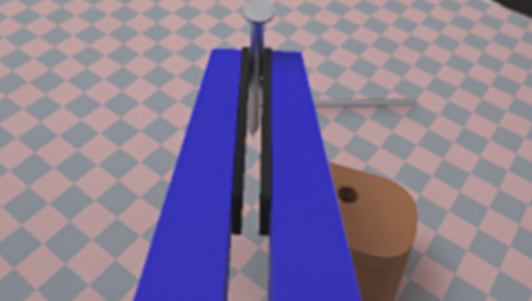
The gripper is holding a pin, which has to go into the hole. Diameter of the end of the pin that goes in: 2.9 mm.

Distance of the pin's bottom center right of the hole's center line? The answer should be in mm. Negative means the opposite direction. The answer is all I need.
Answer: -24.9
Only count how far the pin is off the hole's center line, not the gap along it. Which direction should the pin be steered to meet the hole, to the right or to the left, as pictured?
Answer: It should be steered to the right.
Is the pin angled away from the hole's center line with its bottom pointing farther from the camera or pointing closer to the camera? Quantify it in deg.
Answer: Farther, 8°
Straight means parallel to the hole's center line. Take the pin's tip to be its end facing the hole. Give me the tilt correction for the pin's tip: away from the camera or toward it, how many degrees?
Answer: Toward the camera, 8°
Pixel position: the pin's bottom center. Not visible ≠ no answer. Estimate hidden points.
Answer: (252, 137)
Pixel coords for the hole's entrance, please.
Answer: (348, 193)
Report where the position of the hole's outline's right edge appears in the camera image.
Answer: (358, 195)
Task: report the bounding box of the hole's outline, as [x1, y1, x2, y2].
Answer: [337, 185, 358, 202]
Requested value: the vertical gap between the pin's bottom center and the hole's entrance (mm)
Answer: 12.4 mm
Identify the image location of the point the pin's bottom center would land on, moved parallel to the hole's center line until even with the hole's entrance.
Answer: (249, 171)
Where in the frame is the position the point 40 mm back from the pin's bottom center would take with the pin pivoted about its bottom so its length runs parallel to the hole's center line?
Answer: (266, 0)
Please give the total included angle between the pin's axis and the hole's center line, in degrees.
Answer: 8°
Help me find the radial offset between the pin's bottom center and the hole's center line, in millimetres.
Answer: 24.9 mm
